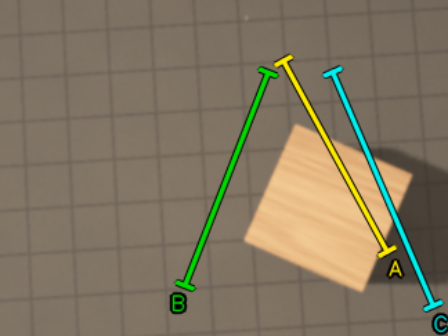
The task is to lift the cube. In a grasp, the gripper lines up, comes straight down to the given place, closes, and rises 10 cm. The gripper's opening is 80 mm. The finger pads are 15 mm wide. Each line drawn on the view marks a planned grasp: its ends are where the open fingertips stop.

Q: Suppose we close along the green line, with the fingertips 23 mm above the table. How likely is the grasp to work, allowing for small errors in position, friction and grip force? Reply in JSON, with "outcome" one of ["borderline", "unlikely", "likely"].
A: {"outcome": "unlikely"}
